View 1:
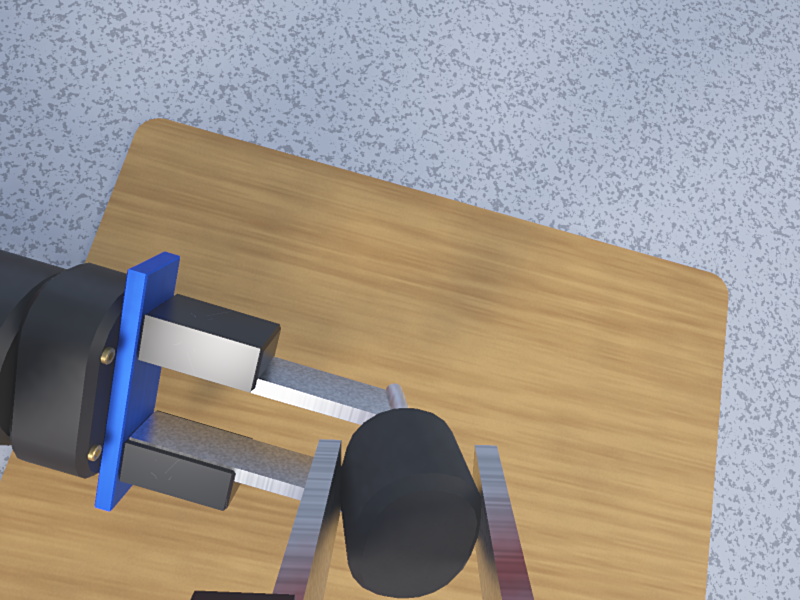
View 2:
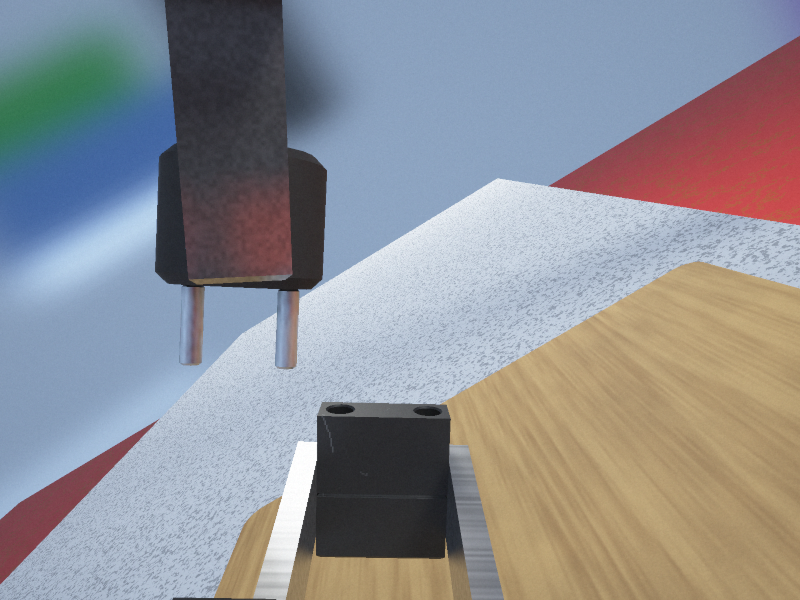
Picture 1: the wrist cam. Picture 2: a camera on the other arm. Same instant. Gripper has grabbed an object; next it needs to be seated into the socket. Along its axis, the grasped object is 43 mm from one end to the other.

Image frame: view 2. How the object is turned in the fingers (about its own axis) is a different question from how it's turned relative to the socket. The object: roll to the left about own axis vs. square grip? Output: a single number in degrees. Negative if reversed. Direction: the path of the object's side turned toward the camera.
+14
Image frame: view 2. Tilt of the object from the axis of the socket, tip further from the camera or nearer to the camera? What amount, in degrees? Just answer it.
7° nearer
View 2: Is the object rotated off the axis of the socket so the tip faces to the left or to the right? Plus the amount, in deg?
2° left
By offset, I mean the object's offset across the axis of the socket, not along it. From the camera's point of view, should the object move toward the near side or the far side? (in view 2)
Toward the far side.
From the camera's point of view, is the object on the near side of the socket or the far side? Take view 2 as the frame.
The near side.
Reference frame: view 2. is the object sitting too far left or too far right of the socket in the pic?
too far left
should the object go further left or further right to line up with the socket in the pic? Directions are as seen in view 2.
further right
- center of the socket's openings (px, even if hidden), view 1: [377, 488]
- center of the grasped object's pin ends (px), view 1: [384, 420]
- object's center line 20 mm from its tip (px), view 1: [398, 470]
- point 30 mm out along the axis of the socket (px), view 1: [382, 567]
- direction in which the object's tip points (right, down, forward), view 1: [-0.18, -0.39, 0.90]
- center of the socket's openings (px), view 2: [384, 409]
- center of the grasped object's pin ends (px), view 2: [238, 366]
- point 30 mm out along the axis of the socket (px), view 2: [387, 272]
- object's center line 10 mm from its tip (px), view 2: [240, 316]
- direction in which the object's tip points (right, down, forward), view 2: [-0.05, 1.00, 0.02]
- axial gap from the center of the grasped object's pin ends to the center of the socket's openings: 11 mm
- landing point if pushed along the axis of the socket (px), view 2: [238, 417]
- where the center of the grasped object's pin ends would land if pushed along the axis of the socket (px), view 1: [382, 399]
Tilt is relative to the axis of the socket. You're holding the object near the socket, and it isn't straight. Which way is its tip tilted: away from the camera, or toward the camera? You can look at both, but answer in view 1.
toward
